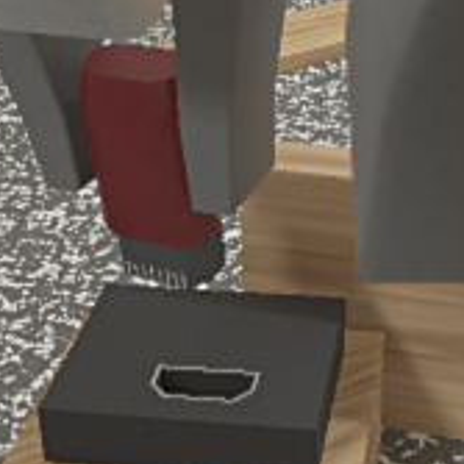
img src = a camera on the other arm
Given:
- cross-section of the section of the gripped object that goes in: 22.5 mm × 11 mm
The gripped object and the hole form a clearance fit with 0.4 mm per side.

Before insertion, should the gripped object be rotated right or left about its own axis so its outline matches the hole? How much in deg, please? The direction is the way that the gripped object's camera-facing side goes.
17° right
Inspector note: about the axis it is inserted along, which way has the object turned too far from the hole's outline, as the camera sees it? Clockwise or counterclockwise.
clockwise
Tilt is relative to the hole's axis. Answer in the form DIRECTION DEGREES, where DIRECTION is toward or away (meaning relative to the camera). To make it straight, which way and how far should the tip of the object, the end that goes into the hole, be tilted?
toward 9
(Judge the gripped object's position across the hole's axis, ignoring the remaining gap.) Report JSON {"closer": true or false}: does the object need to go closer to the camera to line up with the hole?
{"closer": false}
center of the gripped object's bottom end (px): [169, 268]
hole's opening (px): [203, 383]
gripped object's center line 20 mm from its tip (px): [156, 190]
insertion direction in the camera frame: [0.04, 0.84, 0.54]
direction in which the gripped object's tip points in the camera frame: [0.10, 0.74, 0.66]
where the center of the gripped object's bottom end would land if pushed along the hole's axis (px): [178, 395]
